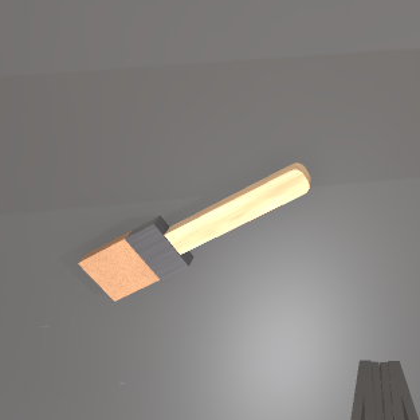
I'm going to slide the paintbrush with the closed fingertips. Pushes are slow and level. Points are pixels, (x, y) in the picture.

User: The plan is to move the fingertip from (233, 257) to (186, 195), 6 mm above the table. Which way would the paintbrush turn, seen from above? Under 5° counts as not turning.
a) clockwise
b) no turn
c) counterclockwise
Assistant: c
